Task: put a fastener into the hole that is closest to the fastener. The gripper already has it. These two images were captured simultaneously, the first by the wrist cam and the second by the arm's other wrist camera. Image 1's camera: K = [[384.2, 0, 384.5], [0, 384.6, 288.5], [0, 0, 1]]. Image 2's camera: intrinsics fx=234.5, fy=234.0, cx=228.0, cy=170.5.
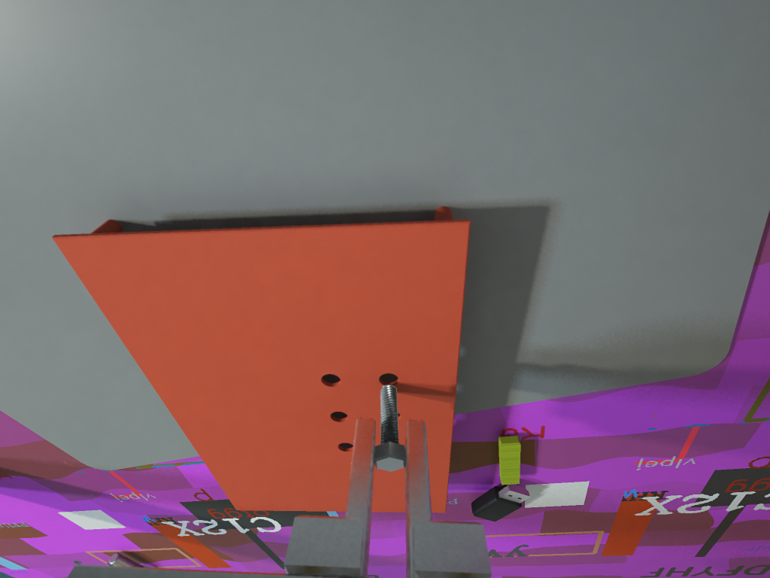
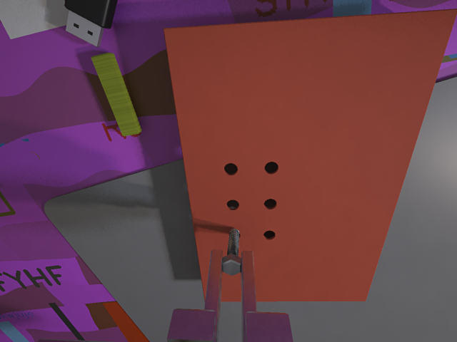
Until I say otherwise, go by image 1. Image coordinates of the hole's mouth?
(388, 379)
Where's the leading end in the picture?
(388, 389)
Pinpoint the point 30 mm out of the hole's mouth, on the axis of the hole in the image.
(386, 461)
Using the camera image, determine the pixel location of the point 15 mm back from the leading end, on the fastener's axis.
(389, 427)
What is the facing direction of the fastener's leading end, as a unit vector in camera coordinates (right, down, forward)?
[-0.01, -0.64, 0.76]
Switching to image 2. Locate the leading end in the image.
(234, 232)
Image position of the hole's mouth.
(234, 235)
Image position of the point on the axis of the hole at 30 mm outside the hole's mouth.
(233, 278)
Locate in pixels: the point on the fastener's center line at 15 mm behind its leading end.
(232, 250)
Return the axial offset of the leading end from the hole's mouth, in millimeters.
1.2
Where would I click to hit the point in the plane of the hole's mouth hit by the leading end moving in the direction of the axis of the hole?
(234, 231)
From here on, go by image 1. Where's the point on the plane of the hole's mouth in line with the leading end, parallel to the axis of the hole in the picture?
(388, 386)
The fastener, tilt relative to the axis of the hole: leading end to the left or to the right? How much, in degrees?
3 deg left
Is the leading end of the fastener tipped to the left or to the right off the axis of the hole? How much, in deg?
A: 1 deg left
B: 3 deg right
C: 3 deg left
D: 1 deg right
C
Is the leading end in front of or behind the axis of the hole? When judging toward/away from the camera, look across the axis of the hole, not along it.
behind
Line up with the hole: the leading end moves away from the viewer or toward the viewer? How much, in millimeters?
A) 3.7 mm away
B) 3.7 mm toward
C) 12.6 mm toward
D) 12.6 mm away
B
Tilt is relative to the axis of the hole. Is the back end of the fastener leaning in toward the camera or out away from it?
away
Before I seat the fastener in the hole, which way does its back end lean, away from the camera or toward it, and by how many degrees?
Away from the camera, by 2 degrees.
